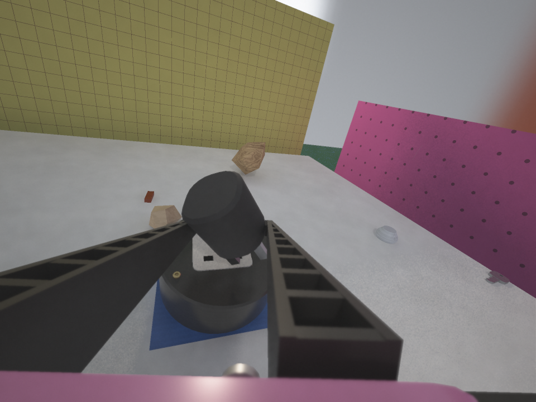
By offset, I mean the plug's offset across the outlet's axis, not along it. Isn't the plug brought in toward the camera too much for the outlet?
Yes
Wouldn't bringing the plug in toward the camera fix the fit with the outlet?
No
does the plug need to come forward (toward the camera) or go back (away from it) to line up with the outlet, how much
back, 8 mm
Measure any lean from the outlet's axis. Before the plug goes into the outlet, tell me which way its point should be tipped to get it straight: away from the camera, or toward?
Toward
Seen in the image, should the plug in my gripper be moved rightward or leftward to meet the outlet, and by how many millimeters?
Leftward, 22 mm
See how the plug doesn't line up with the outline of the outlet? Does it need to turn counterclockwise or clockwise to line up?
counterclockwise
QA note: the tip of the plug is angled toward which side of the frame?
Right
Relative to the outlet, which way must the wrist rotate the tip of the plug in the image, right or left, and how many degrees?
Left, 32 degrees
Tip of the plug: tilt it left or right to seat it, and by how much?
Left by 32°
